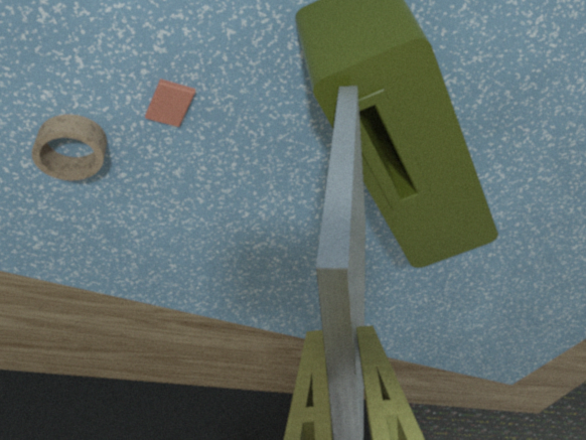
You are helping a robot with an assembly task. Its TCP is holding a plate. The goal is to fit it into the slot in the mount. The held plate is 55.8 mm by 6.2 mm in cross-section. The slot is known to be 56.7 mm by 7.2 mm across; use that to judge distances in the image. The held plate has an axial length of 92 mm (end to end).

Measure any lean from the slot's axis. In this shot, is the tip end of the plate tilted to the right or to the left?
It's tilted to the right.
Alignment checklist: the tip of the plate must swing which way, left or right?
left
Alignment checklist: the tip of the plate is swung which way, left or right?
right
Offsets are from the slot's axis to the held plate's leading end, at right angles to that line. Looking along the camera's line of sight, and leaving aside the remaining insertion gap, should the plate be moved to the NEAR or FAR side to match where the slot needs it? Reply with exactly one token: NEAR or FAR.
FAR
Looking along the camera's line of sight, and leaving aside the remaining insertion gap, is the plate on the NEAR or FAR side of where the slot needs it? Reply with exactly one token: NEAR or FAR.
NEAR
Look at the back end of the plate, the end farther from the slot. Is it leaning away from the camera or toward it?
Toward it
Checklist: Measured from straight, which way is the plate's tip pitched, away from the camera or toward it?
The tip is pitched 19.2° away from the camera.
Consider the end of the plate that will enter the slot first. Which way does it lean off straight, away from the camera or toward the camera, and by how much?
Away from the camera, 19.2°
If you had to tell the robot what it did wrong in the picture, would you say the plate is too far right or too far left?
I'd say it's too far left.
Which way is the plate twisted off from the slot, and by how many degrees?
Clockwise, 18.7°
